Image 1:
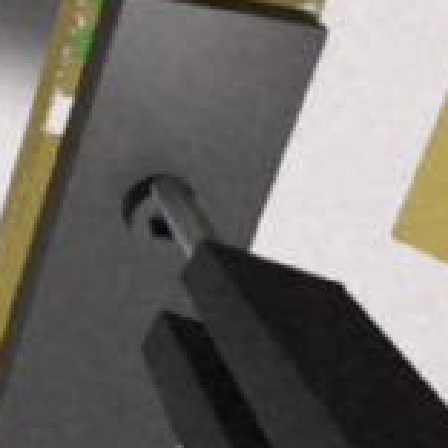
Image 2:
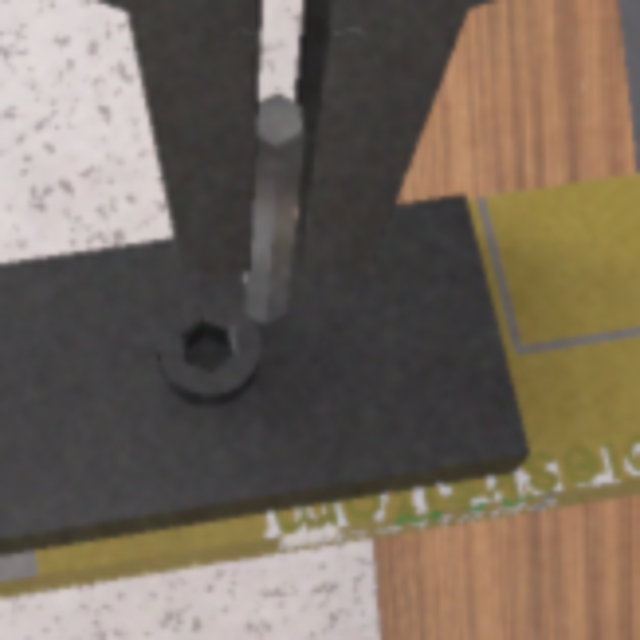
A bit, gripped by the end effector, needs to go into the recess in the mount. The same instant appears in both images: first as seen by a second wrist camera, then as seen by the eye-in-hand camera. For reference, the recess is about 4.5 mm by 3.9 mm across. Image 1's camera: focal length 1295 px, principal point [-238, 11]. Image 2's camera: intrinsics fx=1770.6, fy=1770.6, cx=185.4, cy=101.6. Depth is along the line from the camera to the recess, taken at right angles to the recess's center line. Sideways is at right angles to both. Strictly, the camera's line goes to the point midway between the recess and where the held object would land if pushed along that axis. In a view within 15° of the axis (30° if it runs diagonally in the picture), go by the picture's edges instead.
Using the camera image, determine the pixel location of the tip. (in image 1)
[166, 186]
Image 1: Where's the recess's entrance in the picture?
[168, 222]
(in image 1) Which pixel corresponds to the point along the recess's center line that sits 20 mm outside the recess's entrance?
[226, 315]
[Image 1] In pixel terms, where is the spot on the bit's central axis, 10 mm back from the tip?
[193, 230]
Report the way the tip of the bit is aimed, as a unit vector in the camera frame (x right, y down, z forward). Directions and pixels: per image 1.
[0.00, -0.36, 0.93]
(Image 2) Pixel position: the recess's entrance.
[209, 344]
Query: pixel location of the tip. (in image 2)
[265, 303]
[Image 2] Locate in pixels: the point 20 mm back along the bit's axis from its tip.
[271, 219]
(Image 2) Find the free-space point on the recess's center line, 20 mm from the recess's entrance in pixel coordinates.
[214, 265]
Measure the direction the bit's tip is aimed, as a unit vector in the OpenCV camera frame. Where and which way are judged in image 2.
[0.02, 0.42, 0.91]
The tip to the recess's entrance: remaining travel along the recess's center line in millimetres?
2 mm
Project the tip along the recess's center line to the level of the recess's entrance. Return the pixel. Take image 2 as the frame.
[264, 309]
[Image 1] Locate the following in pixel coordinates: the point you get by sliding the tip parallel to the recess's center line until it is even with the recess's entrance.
[162, 180]
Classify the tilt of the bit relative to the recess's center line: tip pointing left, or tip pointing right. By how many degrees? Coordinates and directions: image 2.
1° right
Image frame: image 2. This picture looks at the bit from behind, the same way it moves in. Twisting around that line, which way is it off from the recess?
Clockwise.
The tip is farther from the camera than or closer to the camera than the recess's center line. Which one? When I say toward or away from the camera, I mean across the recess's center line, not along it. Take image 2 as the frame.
Farther
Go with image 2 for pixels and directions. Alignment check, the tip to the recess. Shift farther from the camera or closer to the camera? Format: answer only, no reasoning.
Closer
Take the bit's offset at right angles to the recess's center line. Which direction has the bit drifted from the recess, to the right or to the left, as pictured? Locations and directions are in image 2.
It has drifted to the right.
